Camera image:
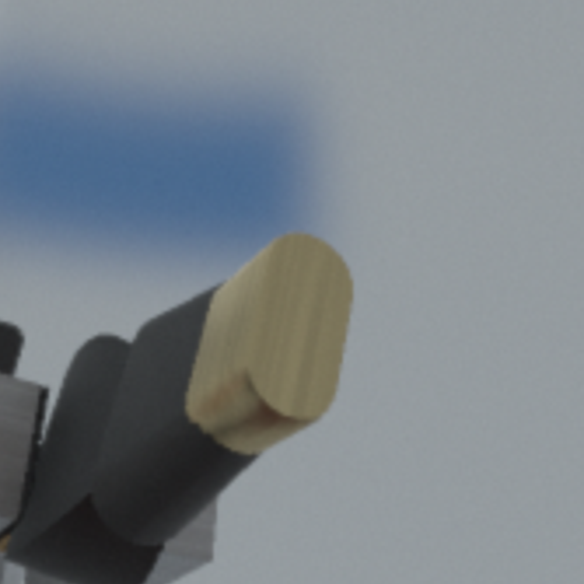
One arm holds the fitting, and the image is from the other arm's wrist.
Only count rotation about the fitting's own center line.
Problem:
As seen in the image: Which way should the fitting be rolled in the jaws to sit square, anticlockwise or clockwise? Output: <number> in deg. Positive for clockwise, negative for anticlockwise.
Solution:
-8.5

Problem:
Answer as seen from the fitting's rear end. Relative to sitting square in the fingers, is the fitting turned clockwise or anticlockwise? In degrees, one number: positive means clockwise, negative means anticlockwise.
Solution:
-8.5

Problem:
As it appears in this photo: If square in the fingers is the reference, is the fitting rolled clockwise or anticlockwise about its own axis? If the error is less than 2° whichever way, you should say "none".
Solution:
Clockwise
